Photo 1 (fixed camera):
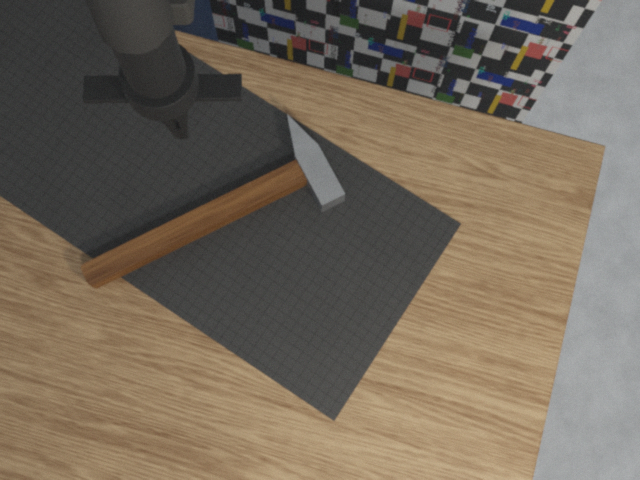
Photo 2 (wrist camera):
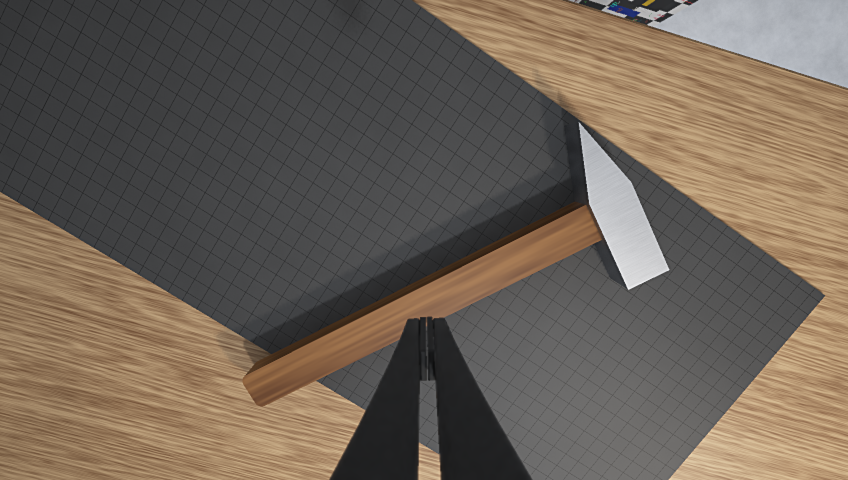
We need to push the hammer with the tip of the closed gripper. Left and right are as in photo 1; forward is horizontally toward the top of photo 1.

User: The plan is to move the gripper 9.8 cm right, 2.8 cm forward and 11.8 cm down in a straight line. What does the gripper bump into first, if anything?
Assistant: Nothing
